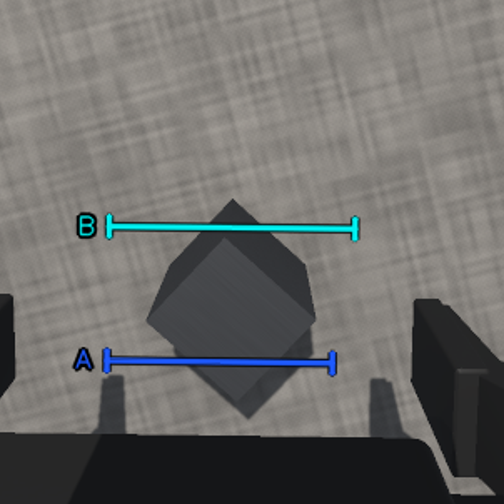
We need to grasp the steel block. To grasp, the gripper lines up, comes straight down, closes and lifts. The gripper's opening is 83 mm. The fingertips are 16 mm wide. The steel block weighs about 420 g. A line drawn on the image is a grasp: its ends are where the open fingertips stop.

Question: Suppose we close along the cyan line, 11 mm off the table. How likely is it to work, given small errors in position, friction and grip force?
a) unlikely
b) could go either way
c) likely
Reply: a
